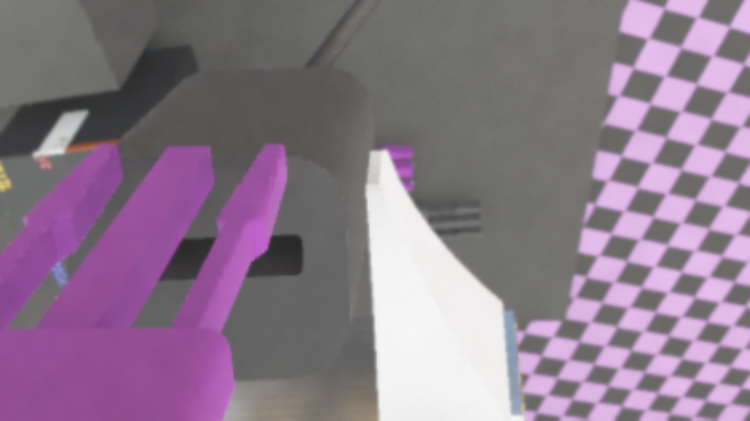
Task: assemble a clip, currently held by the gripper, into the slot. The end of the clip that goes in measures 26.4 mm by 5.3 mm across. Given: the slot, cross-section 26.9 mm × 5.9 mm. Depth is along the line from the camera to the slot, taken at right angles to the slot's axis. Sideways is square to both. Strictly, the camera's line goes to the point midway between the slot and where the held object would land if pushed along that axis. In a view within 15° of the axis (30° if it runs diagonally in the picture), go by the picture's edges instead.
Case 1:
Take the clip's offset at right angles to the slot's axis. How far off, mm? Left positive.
7.5 mm

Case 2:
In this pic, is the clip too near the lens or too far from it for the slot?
Too near

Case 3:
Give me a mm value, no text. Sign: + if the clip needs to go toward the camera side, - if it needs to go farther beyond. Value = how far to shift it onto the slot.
-11.8

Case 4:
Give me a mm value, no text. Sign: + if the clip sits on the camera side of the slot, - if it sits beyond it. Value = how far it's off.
11.8

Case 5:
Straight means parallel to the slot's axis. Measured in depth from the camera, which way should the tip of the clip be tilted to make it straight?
Away from the camera

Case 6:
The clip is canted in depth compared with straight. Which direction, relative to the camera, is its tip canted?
Toward the camera

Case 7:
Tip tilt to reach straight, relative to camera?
9.5° away from the camera.
